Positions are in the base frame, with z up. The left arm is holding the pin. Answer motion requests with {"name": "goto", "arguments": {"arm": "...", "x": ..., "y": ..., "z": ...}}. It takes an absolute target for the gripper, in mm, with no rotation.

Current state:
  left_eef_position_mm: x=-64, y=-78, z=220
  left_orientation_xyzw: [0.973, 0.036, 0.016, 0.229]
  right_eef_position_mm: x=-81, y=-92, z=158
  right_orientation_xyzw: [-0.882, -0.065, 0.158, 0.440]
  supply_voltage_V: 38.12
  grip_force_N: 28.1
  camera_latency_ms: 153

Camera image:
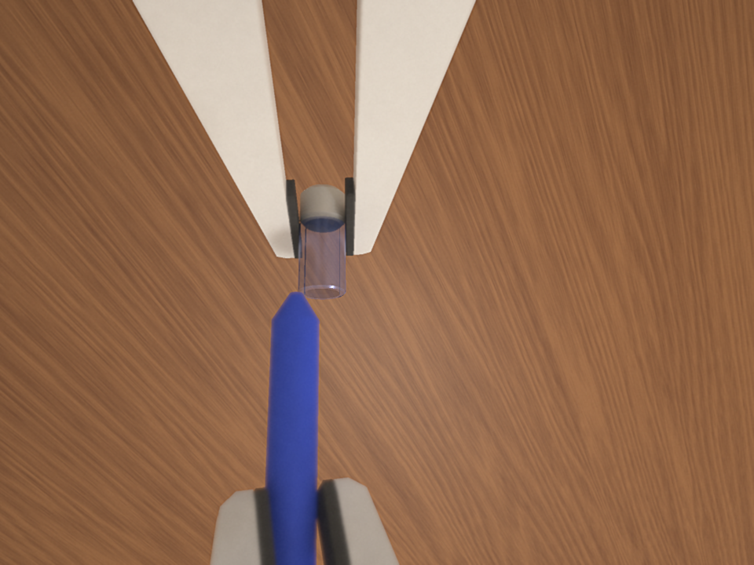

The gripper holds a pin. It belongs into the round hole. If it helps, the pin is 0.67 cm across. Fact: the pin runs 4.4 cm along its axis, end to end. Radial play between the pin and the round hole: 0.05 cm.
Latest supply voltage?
38.12 V
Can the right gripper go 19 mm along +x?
{"name": "goto", "arguments": {"arm": "right", "x": -62, "y": -92, "z": 158}}
